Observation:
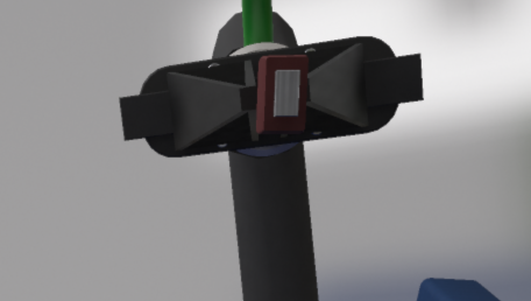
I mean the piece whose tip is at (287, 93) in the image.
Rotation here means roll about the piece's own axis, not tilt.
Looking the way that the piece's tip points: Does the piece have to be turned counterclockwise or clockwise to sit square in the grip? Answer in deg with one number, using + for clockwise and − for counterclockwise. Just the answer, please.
7
